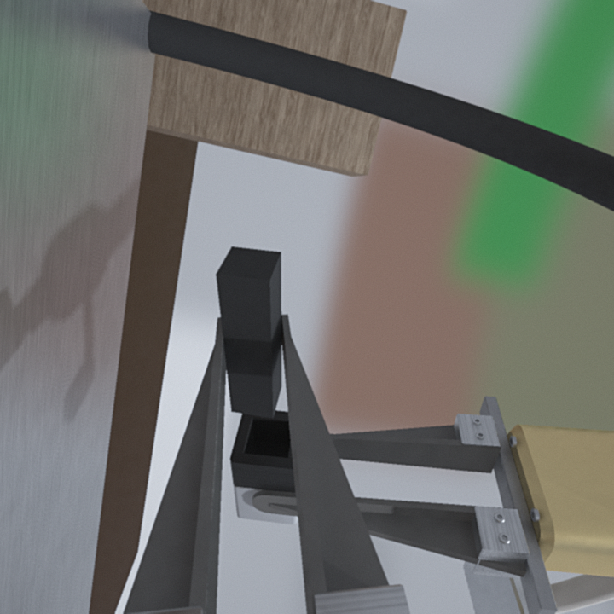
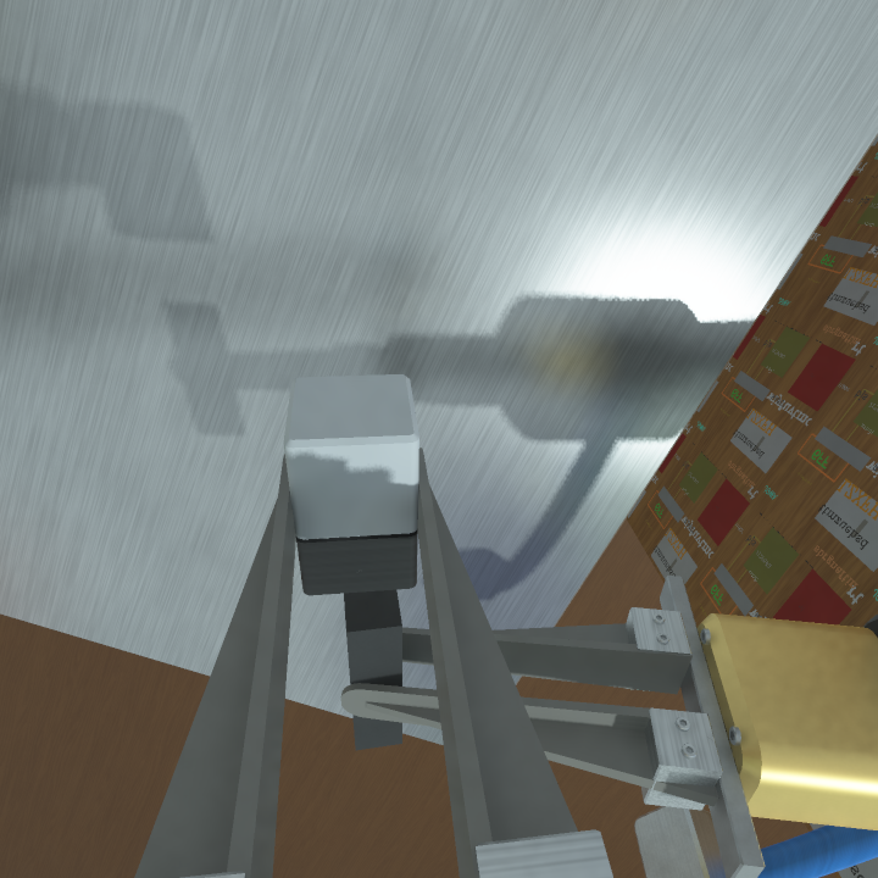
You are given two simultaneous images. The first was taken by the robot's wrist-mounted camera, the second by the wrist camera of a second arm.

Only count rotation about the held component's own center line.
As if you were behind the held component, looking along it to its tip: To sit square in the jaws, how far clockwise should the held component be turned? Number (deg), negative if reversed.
-15
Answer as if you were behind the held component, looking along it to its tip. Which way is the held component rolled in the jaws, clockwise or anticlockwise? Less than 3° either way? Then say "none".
Clockwise
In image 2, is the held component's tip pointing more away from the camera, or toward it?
Toward
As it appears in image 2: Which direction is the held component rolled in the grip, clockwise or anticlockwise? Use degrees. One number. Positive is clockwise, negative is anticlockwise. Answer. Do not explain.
-15
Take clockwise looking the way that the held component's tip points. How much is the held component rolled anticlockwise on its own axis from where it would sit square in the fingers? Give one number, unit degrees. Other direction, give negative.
-15
